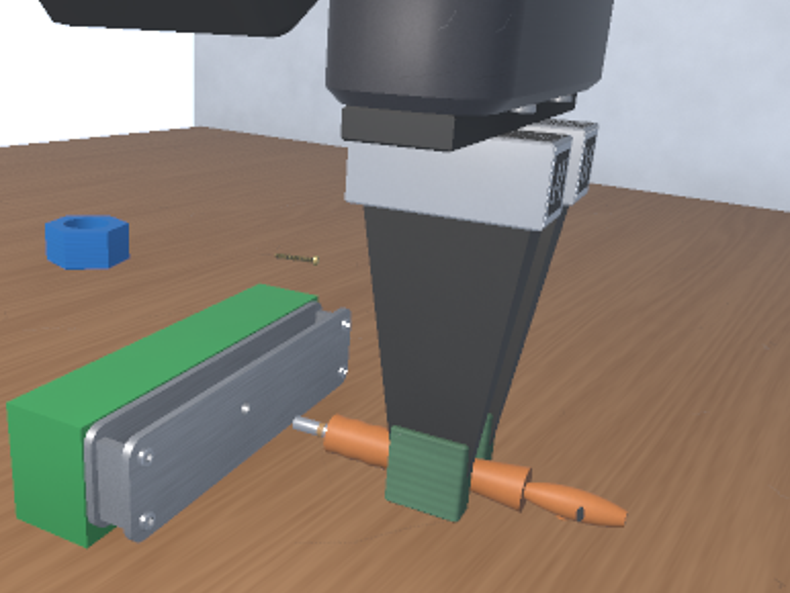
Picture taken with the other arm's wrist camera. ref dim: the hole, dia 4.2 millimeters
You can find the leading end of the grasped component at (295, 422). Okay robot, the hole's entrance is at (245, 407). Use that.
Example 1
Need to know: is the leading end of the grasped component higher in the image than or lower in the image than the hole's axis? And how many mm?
0.0 mm

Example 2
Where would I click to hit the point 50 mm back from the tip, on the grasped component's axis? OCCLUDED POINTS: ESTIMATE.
(468, 473)

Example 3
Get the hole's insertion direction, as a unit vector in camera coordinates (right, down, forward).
[-0.87, -0.20, 0.45]

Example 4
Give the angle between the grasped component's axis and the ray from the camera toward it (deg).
66 degrees

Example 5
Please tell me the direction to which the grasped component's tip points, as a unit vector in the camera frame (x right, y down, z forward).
[-0.87, -0.20, 0.45]

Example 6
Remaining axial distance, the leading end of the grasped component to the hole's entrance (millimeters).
16.6 mm

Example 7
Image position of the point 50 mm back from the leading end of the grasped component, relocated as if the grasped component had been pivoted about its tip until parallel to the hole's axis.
(468, 473)

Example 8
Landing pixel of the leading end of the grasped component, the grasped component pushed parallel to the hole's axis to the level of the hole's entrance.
(245, 407)
